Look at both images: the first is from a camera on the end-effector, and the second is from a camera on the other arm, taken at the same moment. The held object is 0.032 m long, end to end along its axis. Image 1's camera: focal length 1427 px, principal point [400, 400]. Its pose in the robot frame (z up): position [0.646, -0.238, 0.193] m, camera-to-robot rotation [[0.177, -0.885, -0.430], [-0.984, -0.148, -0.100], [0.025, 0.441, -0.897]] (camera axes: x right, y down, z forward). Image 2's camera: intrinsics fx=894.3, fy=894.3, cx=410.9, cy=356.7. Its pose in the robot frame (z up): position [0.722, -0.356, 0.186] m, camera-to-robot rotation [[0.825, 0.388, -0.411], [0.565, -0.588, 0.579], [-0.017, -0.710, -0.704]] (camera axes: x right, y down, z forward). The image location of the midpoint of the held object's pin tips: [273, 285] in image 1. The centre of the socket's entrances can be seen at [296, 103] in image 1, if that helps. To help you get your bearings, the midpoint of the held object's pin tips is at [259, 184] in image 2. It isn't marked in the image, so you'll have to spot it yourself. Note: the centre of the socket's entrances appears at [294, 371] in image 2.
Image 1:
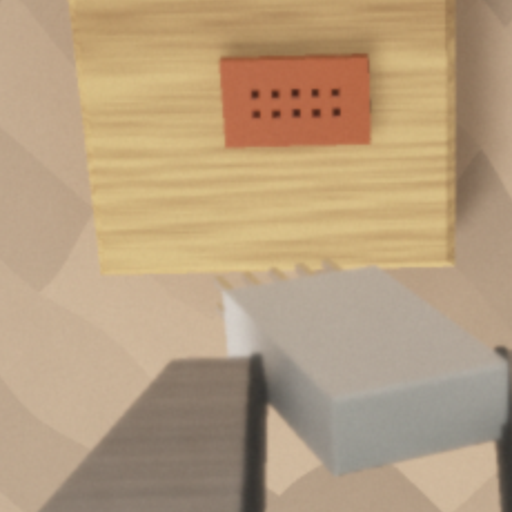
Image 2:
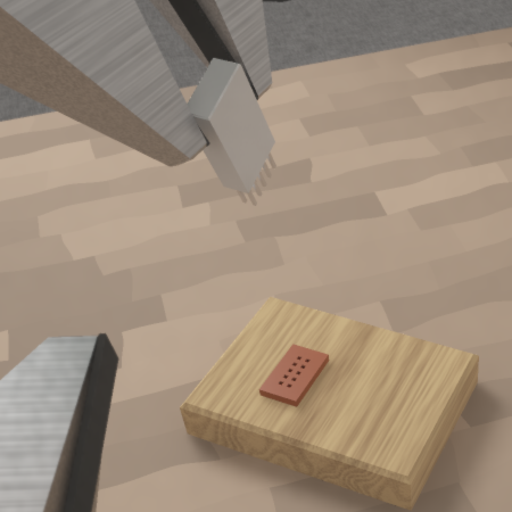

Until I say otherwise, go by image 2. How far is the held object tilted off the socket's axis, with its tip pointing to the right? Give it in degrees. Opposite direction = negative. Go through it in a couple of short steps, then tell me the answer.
Tip at [259, 184]
30 mm back along its center line: [214, 94]
If it were straight, that would be at [239, 56]
The difference has a component of 30.0 px to the left
At about 5.19 px/mm, that's 30.0 / 5.19 = 5.8 mm
Its tail end leans asin(5.8 / 30) = 11° that way, so its tip points to the right
Final answer: +11

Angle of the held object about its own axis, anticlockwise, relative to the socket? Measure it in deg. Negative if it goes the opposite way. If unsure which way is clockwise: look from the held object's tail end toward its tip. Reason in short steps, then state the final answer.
Across its tip, its midline runs from [249, 204] to [270, 164]
Matched to the socket, that would run from [249, 204] to [270, 164]
So it's rolled about 0°
Final answer: 0

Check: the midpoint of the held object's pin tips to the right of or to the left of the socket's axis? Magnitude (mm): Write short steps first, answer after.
Tip at [259, 184], socket at [294, 371]
Gap along the axis ≈ 59.5 mm
Pushed straight in, it lands at [290, 371]
Its miss has a component of 4.2 px to the left
Scale that way ≈ 3.75 px/mm
Offset = 4.2 / 3.75 = 1.1 mm
Final answer: Left, 1.1 mm

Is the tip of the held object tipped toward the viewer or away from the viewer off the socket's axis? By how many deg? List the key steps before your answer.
If it were straight, the held object would be seen about 57° from end-on
It's seen about 38° from end-on
Its tail end leans 57 - 38 = 19° toward the viewer, so its tip points away from the viewer
Final answer: Away, 19 deg

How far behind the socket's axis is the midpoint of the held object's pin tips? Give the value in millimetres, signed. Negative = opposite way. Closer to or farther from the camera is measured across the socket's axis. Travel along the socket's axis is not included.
+0.4

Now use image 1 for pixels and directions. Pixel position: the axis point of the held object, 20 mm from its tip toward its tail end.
[358, 361]

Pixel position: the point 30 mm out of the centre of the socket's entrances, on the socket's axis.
[284, 174]

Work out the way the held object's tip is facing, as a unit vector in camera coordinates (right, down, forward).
[-0.41, -0.37, 0.84]

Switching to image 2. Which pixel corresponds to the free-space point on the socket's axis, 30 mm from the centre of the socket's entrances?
[281, 286]

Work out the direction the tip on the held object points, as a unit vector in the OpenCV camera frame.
[0.14, 0.39, 0.91]

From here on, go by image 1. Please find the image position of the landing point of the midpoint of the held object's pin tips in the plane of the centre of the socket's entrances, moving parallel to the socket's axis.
[299, 112]

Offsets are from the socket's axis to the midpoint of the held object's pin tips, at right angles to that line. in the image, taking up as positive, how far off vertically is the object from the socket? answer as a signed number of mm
-1.1 mm
